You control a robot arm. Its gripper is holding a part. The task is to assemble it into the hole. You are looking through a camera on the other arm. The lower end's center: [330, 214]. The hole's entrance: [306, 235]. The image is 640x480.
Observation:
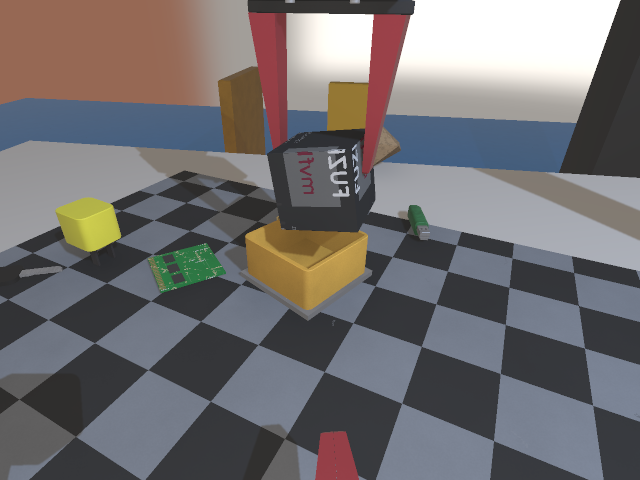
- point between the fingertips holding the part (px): [322, 165]
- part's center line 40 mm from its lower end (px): [323, 155]
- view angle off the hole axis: 60°
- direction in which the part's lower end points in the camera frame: [0.14, 0.88, 0.45]
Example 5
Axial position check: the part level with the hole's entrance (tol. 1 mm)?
no
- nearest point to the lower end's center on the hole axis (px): [306, 219]
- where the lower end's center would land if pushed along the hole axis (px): [330, 229]
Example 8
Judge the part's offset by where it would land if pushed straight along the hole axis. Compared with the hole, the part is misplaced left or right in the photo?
Right
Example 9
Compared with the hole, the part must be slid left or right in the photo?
Left
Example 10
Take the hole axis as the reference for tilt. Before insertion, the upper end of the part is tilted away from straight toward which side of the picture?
Left
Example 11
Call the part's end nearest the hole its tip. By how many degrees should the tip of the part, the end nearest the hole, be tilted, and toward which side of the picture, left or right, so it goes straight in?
9° to the left
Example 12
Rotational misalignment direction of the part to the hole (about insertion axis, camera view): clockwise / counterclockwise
counterclockwise
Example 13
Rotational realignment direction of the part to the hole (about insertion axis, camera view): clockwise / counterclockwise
clockwise
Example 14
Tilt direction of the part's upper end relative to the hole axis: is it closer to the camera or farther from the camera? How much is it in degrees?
farther, 3°
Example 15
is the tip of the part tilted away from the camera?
no
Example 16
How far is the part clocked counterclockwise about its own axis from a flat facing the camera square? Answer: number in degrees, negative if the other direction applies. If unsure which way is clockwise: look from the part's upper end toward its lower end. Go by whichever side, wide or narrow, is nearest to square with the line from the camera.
-21
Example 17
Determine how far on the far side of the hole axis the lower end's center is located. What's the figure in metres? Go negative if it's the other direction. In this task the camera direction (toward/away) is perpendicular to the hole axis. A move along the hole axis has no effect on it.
0.0083
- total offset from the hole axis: 0.0177 m
